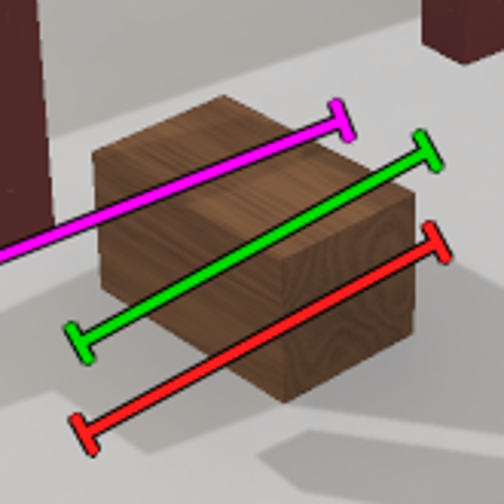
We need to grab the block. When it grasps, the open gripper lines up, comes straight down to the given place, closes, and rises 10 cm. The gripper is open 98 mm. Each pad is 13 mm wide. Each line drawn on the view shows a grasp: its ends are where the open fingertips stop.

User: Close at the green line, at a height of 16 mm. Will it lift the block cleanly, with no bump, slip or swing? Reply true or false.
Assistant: true
